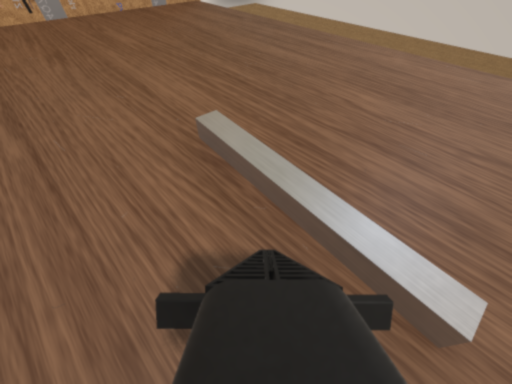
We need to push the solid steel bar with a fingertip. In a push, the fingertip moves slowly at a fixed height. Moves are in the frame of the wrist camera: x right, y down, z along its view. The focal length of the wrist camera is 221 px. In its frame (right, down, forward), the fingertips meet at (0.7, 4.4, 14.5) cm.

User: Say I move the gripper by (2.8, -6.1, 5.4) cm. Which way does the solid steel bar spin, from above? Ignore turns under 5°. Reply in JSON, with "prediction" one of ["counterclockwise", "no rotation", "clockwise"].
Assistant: {"prediction": "no rotation"}
